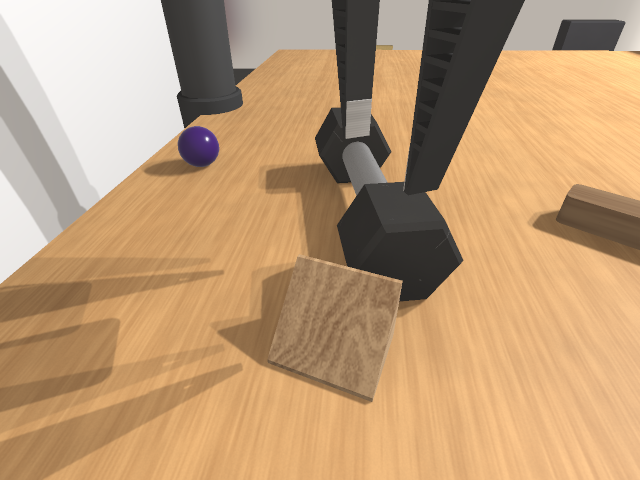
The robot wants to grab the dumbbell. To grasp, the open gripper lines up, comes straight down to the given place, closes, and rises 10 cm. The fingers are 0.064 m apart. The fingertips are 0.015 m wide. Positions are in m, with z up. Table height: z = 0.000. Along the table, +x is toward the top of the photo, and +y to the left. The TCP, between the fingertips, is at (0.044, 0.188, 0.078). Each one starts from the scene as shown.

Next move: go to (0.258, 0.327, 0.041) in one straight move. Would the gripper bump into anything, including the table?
No.

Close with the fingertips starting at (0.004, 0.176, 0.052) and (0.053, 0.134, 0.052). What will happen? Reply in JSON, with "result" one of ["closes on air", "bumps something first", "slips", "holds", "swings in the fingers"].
{"result": "slips"}
